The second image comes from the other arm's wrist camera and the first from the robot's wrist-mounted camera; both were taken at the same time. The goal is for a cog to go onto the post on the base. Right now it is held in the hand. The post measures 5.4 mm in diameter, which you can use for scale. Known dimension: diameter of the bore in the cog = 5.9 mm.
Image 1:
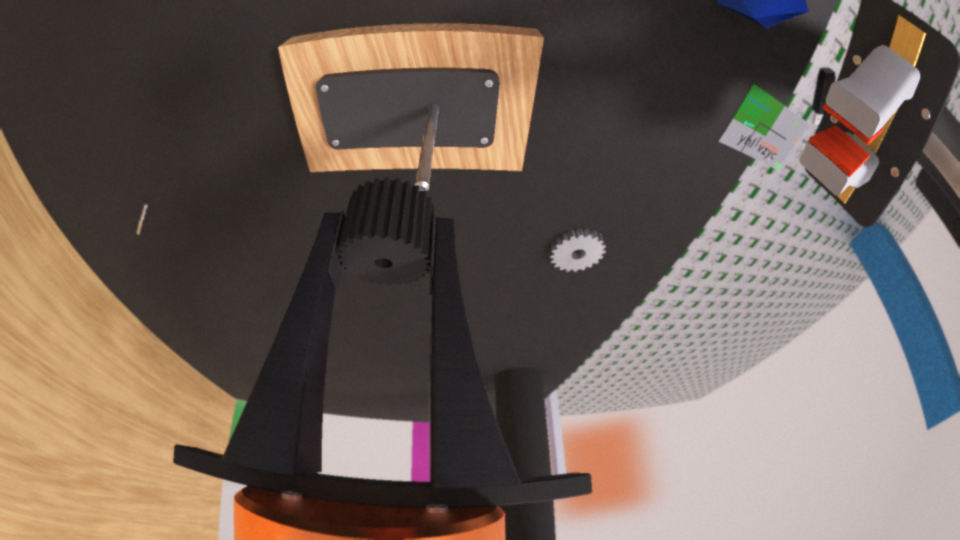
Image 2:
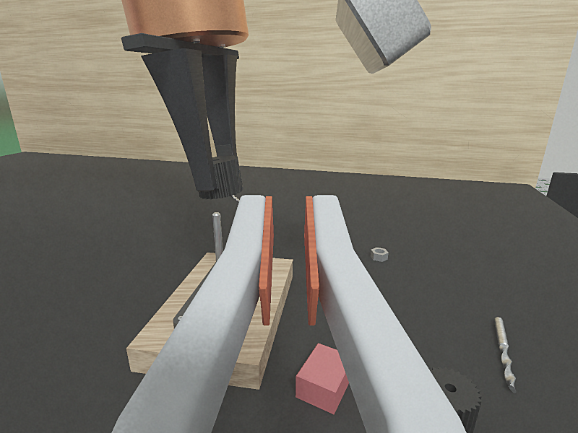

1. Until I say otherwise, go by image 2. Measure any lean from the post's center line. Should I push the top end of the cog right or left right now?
Right
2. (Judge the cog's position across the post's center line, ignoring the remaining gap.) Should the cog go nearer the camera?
Yes
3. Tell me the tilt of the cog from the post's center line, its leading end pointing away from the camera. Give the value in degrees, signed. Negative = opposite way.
-2
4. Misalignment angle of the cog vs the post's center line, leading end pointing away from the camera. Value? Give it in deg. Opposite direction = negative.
-2
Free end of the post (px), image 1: (421, 188)
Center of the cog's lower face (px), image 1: (391, 207)
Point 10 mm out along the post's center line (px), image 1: (419, 206)
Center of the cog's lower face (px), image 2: (221, 192)
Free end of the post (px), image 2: (216, 212)
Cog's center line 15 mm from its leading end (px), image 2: (217, 171)
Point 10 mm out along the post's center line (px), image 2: (215, 198)
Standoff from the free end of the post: 12 mm
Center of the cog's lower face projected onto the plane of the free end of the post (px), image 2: (222, 208)
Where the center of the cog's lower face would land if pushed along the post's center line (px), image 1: (395, 186)
